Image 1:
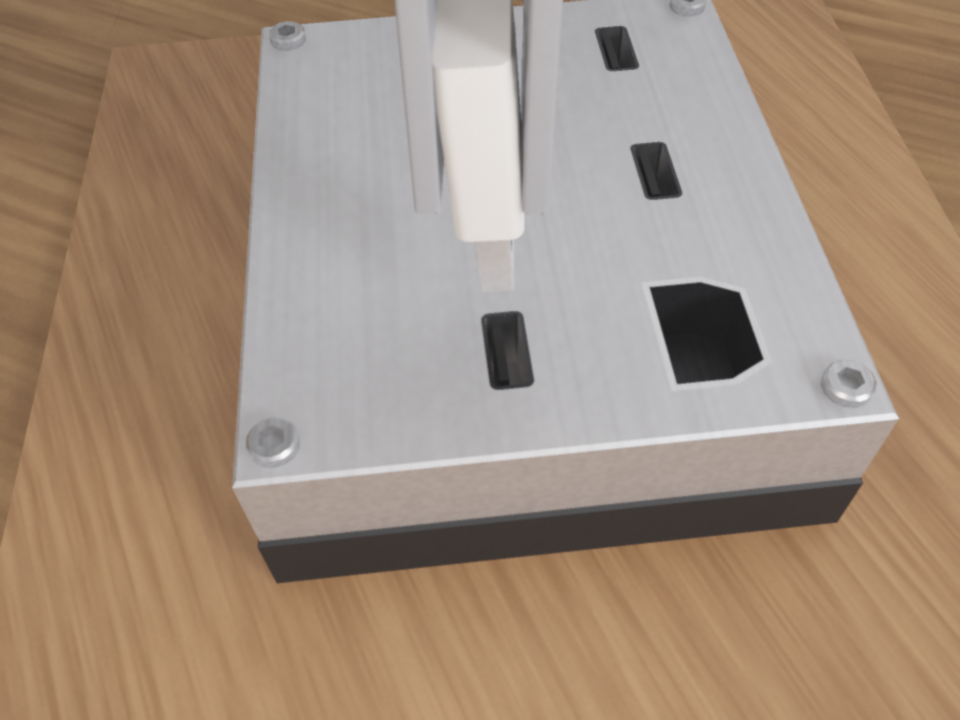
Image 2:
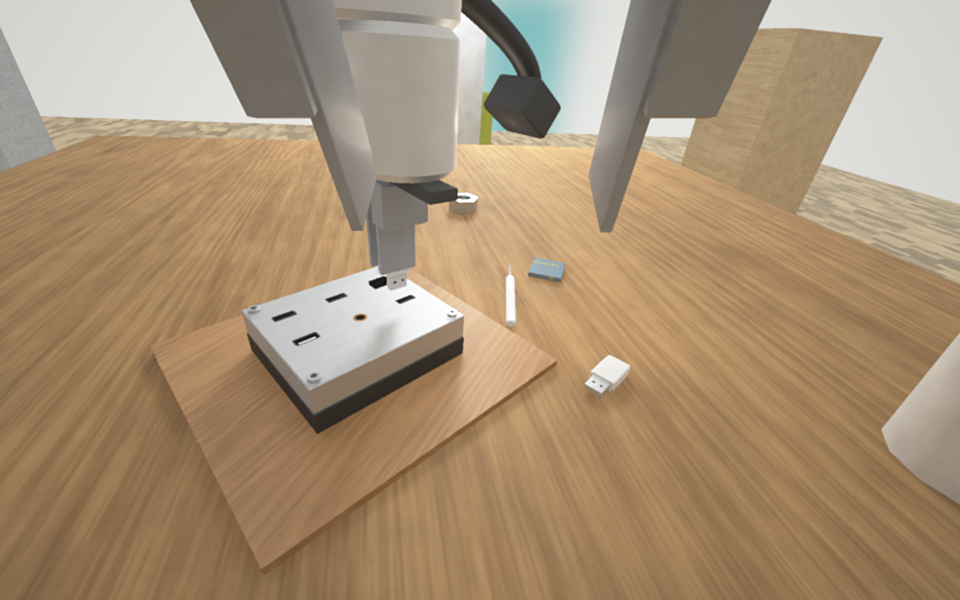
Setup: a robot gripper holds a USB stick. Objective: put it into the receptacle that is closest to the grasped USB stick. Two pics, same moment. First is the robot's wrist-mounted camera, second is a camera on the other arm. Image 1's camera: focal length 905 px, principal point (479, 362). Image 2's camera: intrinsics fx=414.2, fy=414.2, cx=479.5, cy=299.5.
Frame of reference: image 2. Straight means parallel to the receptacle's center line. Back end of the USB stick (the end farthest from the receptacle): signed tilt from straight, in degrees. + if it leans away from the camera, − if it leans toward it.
-3°
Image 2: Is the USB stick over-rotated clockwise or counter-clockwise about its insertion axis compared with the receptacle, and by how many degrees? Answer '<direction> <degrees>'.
clockwise 7
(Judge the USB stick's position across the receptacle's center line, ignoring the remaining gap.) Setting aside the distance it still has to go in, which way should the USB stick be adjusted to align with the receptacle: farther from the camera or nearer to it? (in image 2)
Farther
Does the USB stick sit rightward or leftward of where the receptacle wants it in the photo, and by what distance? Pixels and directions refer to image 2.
Leftward, 5.1 mm
